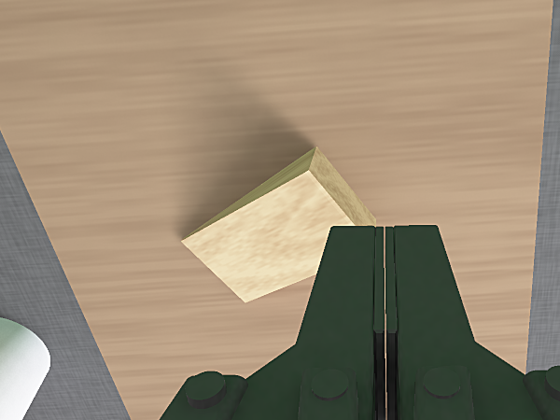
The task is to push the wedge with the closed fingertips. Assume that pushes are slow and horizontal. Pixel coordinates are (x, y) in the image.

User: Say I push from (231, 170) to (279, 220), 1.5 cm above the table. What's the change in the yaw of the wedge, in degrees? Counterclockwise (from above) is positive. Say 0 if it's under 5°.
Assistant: 0
